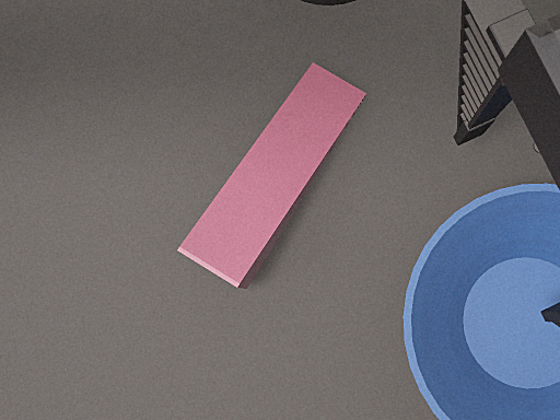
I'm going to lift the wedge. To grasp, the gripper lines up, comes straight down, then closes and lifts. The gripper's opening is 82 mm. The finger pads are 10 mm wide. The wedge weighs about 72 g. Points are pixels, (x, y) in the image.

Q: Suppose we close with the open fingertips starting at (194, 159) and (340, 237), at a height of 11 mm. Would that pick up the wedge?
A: Yes
